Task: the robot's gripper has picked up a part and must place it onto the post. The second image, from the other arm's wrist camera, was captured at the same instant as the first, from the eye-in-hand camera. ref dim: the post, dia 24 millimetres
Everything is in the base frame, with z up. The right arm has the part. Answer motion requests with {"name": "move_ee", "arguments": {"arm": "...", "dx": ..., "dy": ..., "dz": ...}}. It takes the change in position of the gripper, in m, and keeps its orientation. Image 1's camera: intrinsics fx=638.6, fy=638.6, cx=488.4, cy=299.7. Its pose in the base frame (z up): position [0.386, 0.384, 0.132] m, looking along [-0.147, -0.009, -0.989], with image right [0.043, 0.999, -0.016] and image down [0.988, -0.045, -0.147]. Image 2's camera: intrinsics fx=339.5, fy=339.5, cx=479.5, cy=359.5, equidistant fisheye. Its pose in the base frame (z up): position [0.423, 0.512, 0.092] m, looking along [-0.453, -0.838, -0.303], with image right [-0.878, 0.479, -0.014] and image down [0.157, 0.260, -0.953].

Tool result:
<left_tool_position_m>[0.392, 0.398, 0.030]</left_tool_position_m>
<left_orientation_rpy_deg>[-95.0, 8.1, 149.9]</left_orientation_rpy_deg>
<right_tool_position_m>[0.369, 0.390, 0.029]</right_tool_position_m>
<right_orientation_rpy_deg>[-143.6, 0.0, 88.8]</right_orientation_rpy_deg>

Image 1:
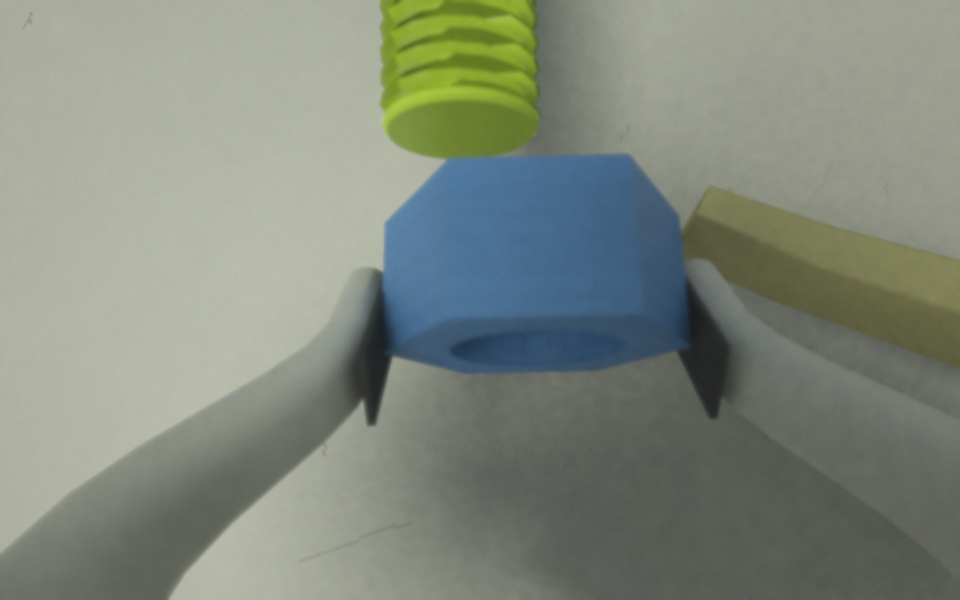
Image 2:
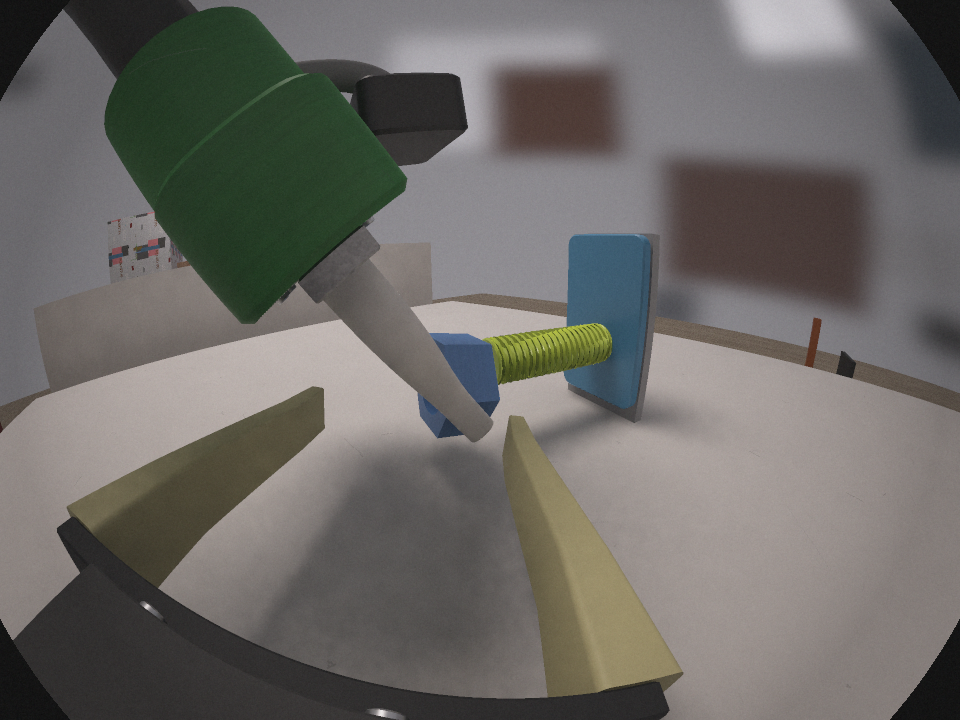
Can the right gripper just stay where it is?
{"name": "move_ee", "arguments": {"arm": "right", "dx": 0.000, "dy": 0.000, "dz": 0.000}}
